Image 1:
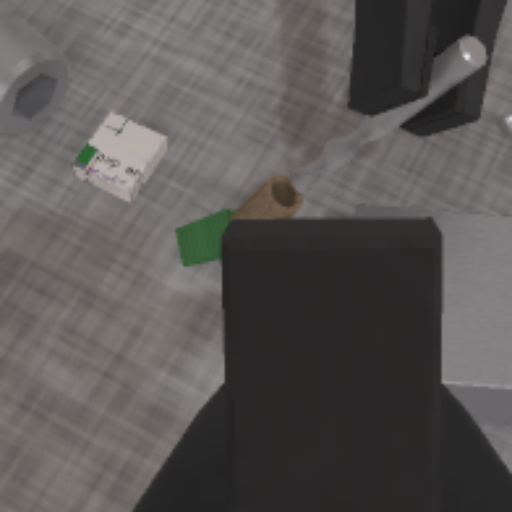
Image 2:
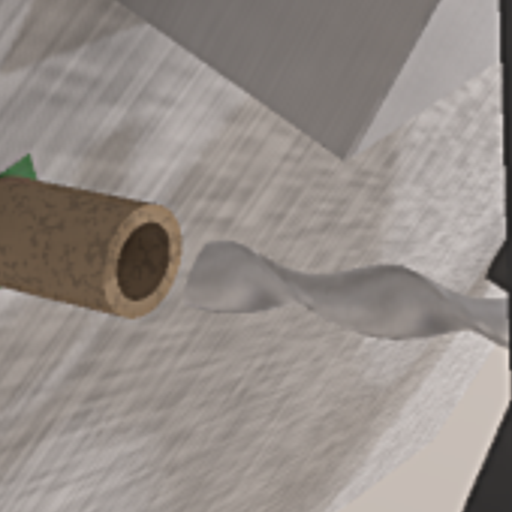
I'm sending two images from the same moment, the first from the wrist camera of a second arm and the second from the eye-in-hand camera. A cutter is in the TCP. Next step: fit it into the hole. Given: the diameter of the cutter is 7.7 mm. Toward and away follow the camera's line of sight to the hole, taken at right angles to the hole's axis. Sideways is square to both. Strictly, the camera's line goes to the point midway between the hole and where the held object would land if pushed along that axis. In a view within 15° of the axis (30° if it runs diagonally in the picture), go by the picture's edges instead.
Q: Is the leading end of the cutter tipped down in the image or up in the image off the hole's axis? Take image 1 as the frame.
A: Up
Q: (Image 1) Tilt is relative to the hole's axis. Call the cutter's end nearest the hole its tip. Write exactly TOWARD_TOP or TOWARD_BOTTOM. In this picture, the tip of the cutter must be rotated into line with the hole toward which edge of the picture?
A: TOWARD_BOTTOM
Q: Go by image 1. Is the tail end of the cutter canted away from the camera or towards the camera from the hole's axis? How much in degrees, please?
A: 8 degrees towards
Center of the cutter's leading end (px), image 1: (297, 182)
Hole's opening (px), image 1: (284, 194)
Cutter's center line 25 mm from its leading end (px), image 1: (348, 144)
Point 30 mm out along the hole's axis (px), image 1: (344, 135)
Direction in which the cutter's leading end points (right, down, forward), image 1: [-0.51, 0.35, 0.78]
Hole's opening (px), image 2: (144, 261)
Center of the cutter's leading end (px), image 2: (198, 272)
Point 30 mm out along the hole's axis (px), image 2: (376, 312)
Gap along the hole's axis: 7.1 mm
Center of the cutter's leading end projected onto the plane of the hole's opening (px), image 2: (147, 261)
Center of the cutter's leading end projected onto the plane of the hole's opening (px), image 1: (283, 195)
